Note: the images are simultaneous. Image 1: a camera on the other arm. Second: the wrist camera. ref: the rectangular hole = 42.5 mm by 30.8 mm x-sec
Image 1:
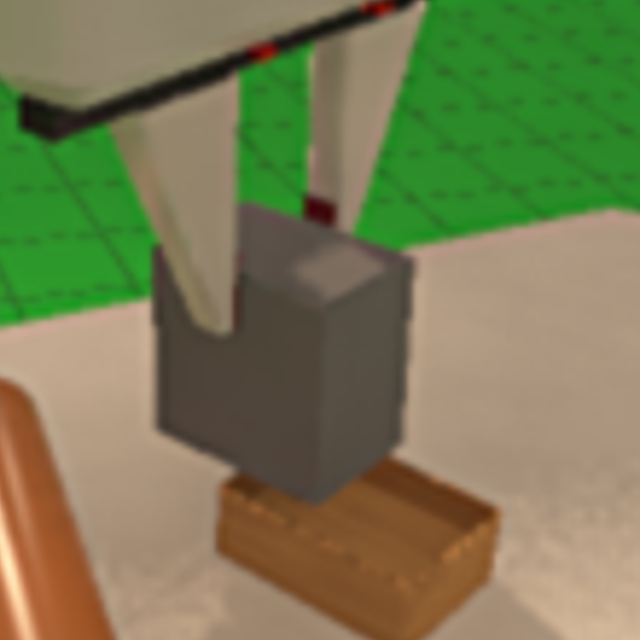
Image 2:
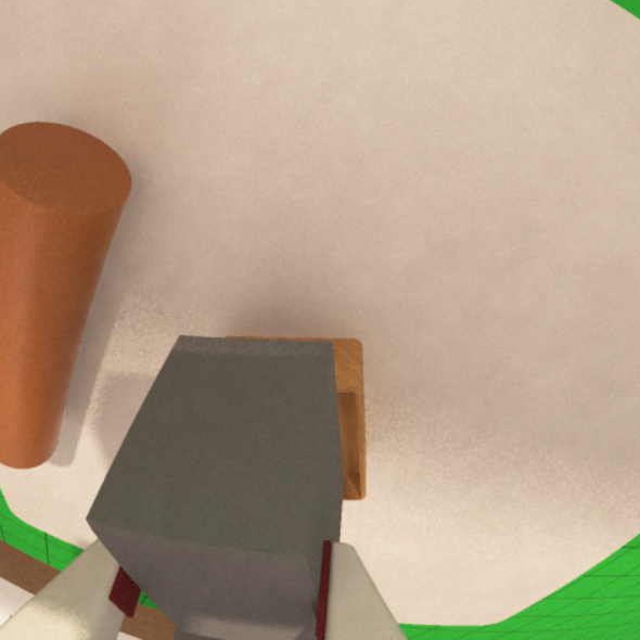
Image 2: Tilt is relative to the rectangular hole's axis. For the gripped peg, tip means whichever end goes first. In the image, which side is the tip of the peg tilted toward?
Right

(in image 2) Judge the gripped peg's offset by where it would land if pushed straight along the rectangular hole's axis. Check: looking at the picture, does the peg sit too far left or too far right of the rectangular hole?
Too far left

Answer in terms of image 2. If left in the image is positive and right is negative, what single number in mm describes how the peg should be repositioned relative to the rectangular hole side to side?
-6.2 mm

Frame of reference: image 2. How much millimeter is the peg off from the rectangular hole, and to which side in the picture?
6.2 mm to the left

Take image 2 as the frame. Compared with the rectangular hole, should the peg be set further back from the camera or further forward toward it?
Further back

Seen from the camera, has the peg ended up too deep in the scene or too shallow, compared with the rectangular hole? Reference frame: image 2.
Too shallow

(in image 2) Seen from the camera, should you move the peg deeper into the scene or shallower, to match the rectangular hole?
Deeper

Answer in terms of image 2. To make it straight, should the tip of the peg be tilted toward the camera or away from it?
The tip should be tilted 3° toward the camera.
